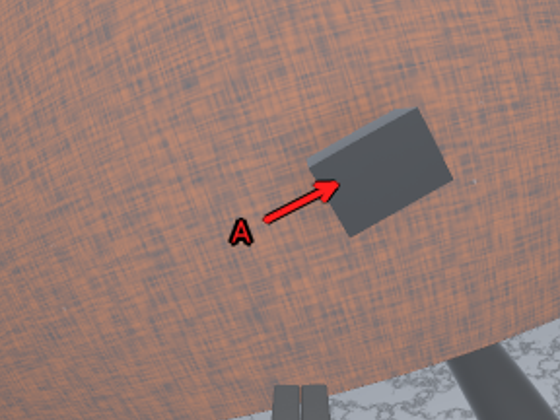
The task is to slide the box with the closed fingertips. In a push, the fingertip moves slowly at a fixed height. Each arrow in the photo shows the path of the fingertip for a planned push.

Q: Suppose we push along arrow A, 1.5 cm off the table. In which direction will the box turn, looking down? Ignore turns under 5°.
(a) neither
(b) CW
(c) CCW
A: a
